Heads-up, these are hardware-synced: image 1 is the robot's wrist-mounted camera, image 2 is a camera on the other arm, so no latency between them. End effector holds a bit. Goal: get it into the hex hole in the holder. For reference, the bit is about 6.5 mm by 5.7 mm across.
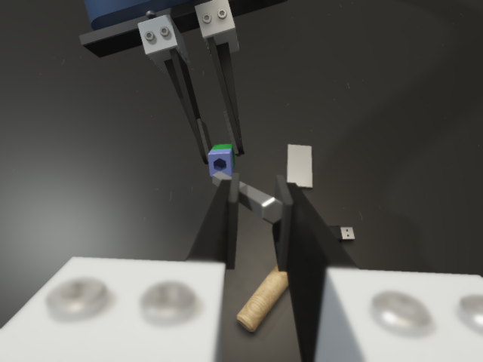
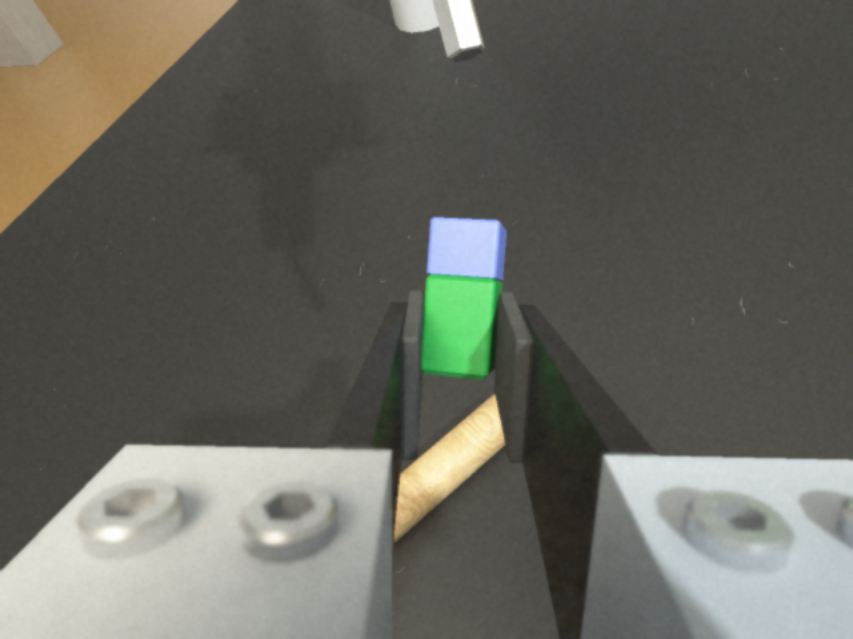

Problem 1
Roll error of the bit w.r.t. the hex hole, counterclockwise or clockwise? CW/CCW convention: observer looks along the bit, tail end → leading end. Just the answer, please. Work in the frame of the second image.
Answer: clockwise
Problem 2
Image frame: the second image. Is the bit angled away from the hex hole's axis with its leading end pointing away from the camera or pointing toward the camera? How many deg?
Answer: away, 4.2°
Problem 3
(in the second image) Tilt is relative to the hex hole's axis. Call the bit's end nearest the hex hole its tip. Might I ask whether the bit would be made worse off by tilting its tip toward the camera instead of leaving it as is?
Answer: No
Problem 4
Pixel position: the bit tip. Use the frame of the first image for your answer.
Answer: (219, 178)
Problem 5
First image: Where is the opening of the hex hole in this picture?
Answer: (220, 165)
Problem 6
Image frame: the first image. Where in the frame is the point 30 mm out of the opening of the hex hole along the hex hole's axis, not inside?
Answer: (211, 182)
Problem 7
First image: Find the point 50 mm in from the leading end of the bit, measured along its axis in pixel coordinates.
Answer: (256, 201)
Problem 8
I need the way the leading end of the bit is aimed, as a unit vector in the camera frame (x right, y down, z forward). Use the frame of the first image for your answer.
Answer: [-0.27, -0.13, 0.95]
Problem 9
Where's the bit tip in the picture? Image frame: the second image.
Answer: (466, 55)
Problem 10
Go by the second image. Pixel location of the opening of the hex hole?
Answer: (470, 223)
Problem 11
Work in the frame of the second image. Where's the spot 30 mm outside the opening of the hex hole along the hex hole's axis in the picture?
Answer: (484, 39)
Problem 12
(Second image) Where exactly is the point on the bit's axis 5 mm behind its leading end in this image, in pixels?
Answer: (458, 24)
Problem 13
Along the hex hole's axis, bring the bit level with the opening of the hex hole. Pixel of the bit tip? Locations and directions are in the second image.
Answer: (454, 222)
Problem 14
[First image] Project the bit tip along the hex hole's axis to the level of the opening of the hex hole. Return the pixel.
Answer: (225, 163)
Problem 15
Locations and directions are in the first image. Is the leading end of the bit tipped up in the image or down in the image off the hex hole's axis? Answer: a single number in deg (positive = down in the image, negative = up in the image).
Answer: 8.5
